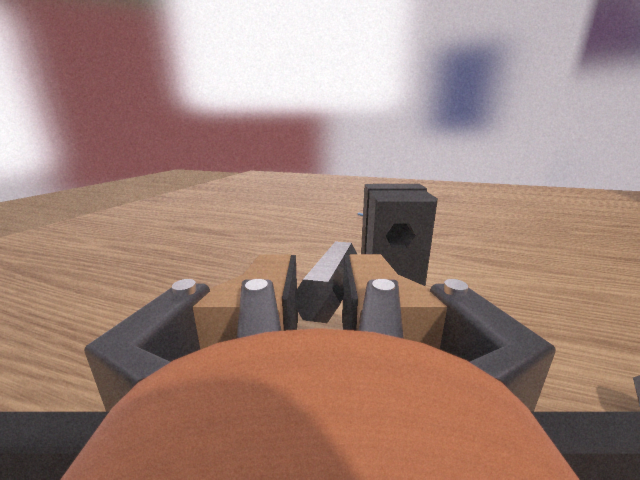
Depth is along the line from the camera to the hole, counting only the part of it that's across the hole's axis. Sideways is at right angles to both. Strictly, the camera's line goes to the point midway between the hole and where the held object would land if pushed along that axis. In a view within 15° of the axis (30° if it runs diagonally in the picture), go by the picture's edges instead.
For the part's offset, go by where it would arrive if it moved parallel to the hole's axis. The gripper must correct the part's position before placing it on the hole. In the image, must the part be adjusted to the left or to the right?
To the right

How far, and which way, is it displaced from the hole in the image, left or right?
26.3 mm left

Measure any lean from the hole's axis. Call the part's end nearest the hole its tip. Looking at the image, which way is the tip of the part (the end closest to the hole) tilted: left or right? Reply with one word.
right

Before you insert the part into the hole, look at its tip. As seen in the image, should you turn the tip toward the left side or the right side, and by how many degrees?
The left side, 8 degrees

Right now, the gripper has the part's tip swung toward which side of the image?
Right

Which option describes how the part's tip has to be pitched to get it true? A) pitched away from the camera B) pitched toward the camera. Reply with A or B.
B

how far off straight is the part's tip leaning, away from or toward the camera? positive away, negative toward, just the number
+14°
